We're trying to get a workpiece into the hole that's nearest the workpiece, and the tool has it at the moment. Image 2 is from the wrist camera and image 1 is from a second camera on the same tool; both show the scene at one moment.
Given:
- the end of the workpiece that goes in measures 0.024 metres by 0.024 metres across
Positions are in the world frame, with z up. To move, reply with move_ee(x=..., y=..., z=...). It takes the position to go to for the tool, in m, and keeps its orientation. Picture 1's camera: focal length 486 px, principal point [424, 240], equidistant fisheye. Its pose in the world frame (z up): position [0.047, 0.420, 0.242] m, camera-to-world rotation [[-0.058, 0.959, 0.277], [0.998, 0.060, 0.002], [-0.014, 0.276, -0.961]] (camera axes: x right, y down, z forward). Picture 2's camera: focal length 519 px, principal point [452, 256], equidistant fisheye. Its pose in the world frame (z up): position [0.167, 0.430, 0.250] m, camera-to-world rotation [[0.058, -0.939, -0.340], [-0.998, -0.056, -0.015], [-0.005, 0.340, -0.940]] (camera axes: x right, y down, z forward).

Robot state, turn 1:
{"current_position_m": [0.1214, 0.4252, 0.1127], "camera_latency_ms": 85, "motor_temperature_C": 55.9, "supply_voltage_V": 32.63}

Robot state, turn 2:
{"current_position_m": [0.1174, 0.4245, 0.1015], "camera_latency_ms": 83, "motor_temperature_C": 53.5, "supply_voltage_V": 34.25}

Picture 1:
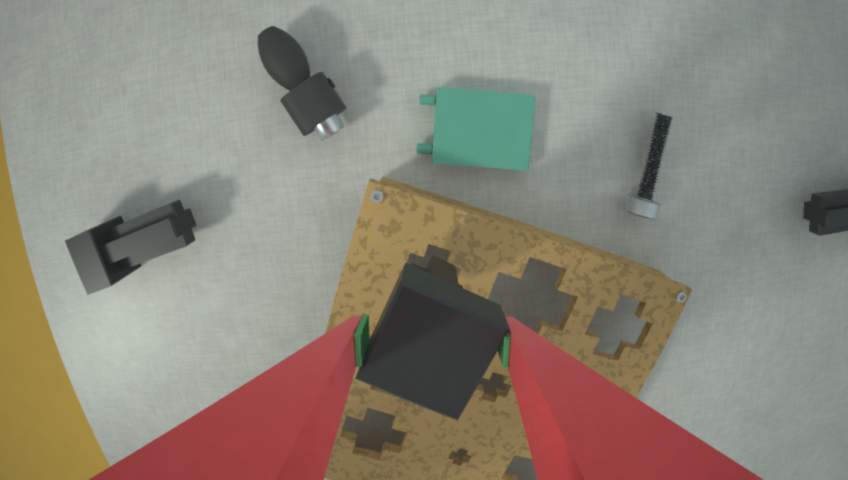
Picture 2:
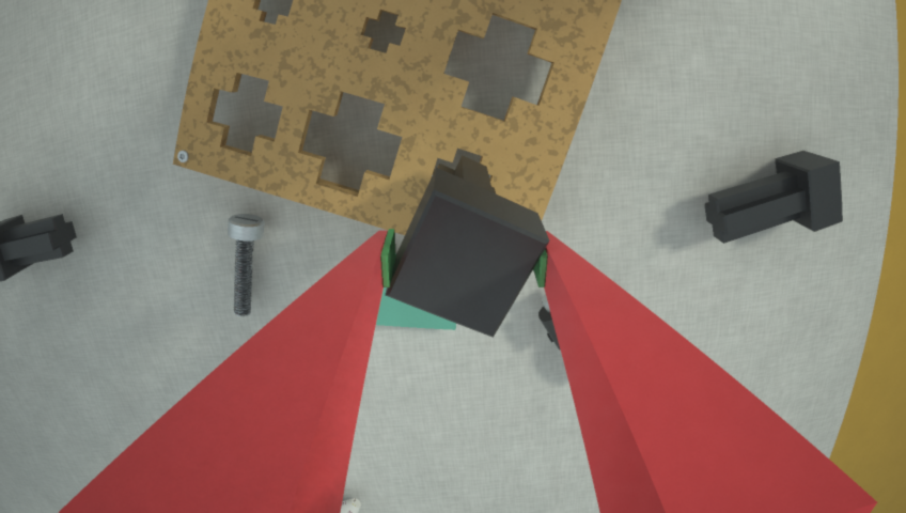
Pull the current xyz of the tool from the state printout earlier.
[0.1174, 0.4245, 0.1015]
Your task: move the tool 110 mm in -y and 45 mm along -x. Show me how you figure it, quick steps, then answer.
Now at [0.1174, 0.4245, 0.1015]
Move by [-0.0450, -0.1100, 0.0000]
x: 0.1174 - 0.0450 = 0.0724
y: 0.4245 - 0.1100 = 0.3145
z: 0.1015 + 0.0000 = 0.1015
Answer: move_ee(x=0.0724, y=0.3145, z=0.1015)
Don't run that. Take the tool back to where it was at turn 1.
move_ee(x=0.1214, y=0.4252, z=0.1127)
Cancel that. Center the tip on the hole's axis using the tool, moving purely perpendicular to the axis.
move_ee(x=0.1173, y=0.4245, z=0.1015)
